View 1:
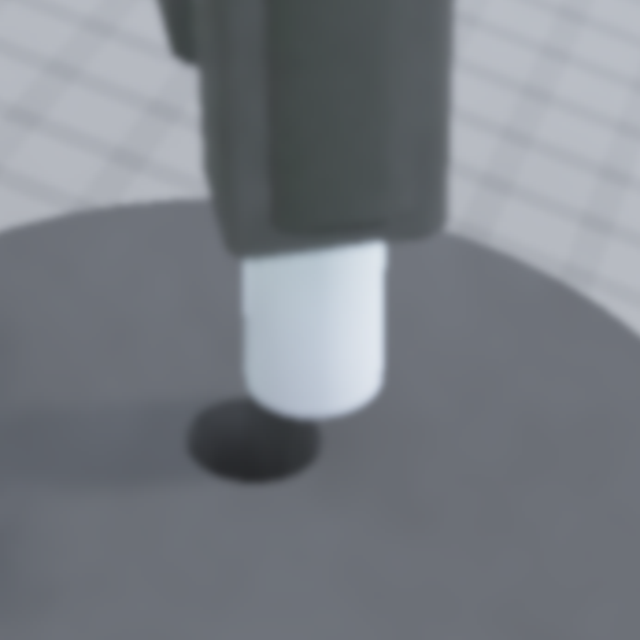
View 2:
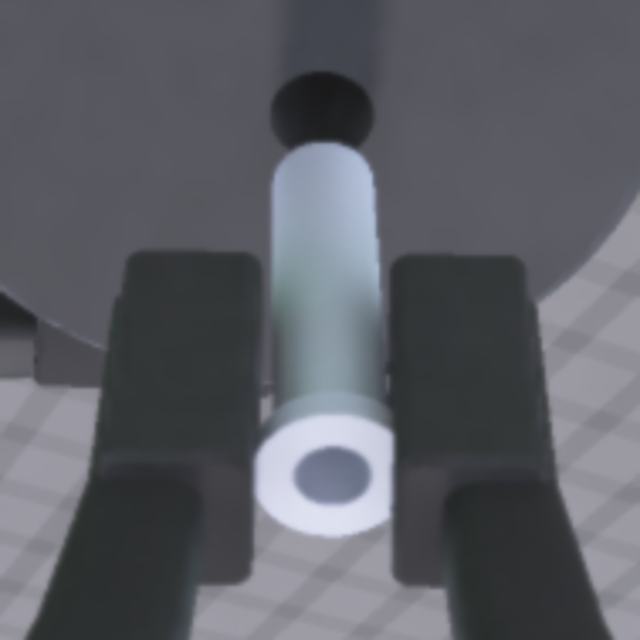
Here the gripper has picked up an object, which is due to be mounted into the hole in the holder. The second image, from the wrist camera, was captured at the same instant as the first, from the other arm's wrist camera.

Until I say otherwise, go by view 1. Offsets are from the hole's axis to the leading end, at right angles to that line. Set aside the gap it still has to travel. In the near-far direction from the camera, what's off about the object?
It's too far from the camera.
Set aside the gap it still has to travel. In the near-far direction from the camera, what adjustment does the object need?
Move it nearer the camera.
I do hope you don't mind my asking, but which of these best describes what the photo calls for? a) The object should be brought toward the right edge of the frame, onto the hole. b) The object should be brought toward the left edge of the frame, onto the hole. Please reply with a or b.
b
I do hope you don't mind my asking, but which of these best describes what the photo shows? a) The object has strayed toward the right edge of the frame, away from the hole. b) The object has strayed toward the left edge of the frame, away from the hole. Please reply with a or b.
a
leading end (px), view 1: (313, 375)
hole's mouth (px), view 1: (253, 439)
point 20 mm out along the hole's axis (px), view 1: (262, 97)
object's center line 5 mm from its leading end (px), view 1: (312, 293)
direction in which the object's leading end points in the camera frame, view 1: [0.05, 0.73, 0.68]
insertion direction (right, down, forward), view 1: [0.01, 0.72, 0.70]
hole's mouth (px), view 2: (321, 116)
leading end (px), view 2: (323, 184)
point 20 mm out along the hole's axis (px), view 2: (319, 303)
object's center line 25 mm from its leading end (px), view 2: (331, 425)
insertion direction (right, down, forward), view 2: [0.00, -0.65, 0.76]
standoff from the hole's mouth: 3.7 mm
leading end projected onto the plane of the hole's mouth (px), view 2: (323, 153)
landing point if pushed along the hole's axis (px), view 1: (310, 432)
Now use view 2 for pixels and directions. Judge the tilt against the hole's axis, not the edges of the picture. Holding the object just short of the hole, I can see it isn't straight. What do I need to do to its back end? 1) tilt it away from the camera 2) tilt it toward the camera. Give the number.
1
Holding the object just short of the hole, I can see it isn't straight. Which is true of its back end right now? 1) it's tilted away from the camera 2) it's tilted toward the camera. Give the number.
2
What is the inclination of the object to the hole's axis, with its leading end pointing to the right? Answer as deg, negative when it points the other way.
-1
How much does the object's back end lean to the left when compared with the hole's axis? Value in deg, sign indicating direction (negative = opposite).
-1
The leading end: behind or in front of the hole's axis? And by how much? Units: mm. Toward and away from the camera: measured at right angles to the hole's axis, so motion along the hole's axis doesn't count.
behind, 3.0 mm
